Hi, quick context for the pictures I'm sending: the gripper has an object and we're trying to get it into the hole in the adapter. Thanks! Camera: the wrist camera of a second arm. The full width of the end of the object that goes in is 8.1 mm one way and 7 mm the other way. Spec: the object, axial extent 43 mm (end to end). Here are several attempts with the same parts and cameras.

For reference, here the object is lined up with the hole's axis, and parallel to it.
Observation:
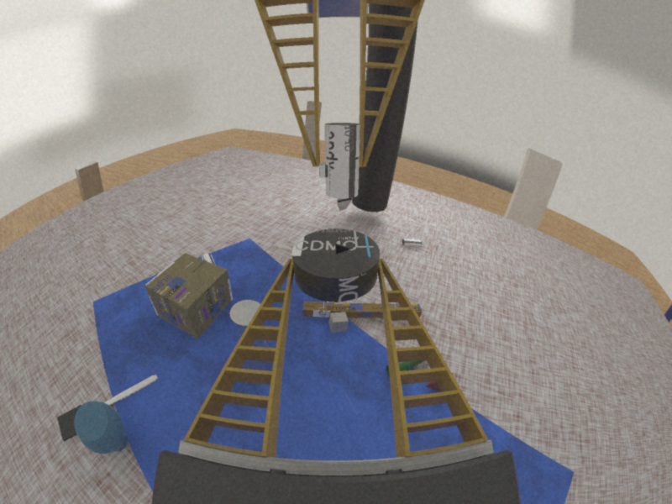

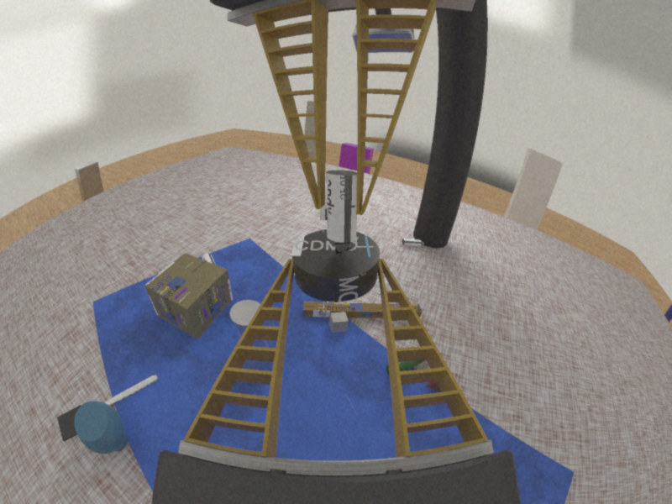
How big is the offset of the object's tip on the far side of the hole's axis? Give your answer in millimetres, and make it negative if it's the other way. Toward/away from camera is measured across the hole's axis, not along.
-3

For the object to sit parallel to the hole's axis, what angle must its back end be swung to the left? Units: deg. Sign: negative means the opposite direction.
0.0
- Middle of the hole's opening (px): (341, 248)

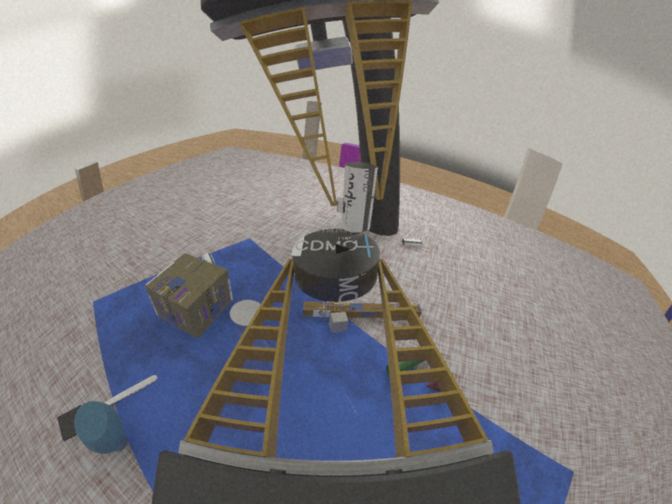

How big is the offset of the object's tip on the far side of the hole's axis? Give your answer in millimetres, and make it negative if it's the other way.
5

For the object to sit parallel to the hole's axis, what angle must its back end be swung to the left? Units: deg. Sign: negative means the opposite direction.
3.0
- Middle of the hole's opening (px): (341, 248)

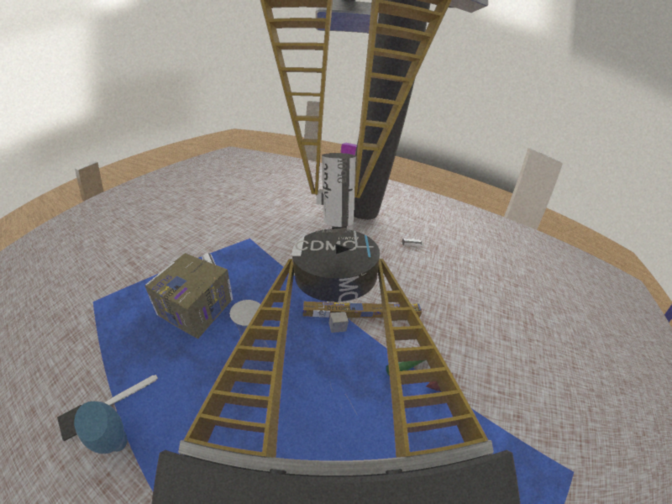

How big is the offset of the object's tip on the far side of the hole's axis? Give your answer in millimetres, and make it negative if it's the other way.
0

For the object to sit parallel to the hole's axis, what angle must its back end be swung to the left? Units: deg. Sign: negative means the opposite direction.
0.0
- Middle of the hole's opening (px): (341, 248)

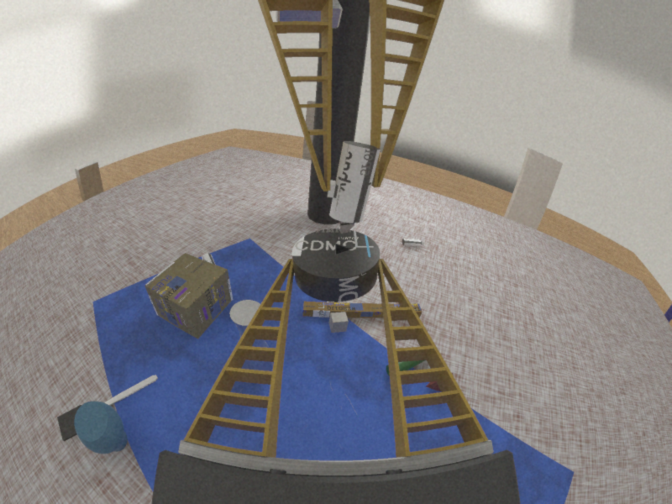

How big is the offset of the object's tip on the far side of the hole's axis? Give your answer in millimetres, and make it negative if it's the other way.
-11

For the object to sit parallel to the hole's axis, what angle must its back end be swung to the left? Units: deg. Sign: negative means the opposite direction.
10.2
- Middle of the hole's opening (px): (341, 248)

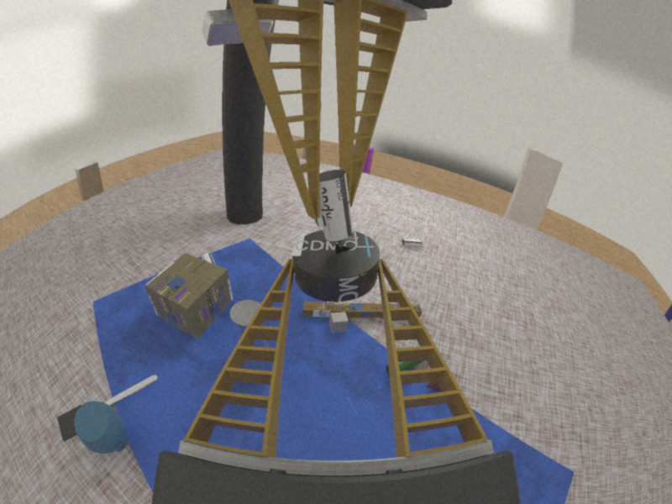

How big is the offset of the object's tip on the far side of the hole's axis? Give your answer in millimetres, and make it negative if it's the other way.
2

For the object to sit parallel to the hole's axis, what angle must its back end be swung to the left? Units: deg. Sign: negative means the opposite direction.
-7.8
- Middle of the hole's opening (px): (341, 248)

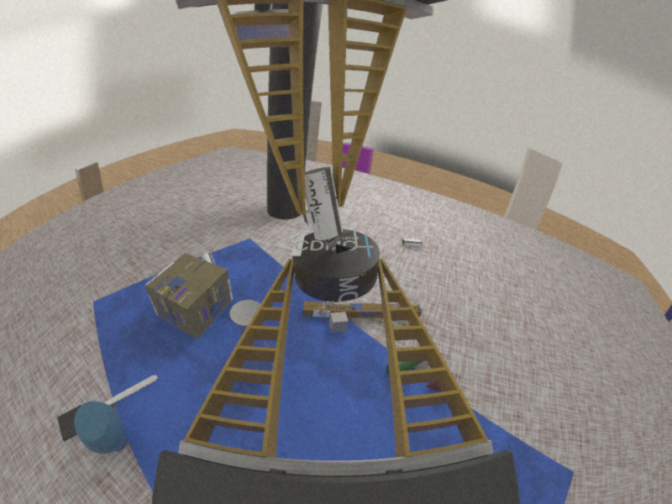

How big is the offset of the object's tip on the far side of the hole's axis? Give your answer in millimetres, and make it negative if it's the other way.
-1

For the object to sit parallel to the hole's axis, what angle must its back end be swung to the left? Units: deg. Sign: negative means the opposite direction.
-10.4
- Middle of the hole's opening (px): (341, 248)

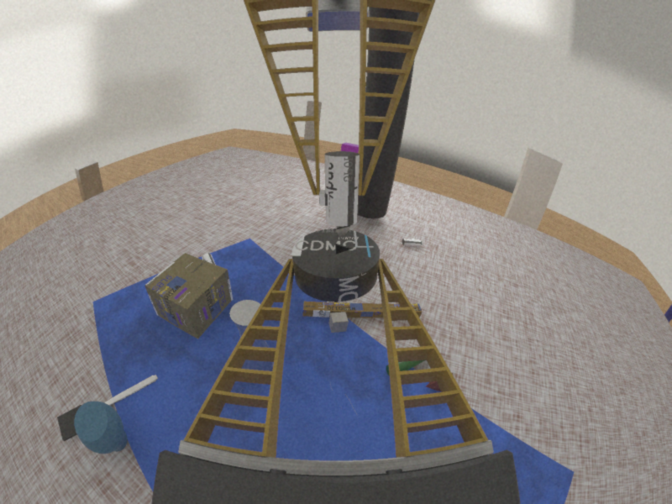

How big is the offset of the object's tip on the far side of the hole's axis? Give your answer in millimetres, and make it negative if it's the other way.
-2

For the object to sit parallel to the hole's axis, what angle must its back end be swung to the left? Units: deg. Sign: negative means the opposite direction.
0.0
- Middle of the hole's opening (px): (341, 248)
